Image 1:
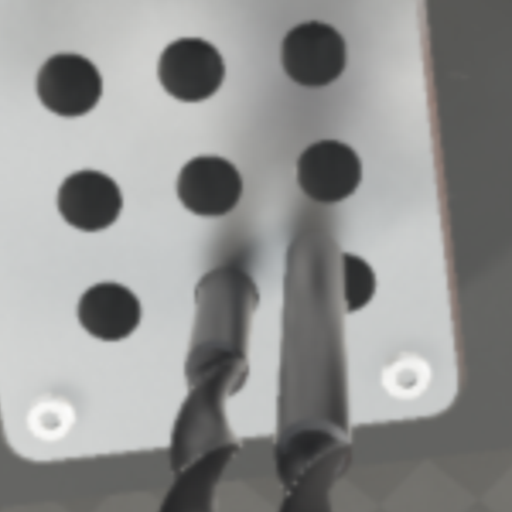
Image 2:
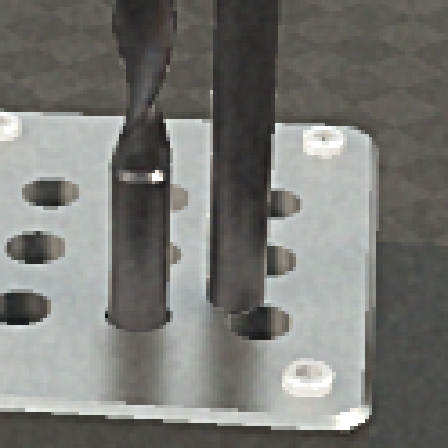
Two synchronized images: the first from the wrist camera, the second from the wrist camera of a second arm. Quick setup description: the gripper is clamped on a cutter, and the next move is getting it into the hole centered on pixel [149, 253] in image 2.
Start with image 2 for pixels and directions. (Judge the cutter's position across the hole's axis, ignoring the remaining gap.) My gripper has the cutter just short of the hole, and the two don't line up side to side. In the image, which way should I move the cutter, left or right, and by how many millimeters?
Left, 7.9 mm

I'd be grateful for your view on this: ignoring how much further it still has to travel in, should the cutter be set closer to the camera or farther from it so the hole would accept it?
farther

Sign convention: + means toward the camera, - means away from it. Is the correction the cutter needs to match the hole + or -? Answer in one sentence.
The correction is -.

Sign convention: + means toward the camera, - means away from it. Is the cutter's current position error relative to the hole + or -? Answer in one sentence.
The error is +.
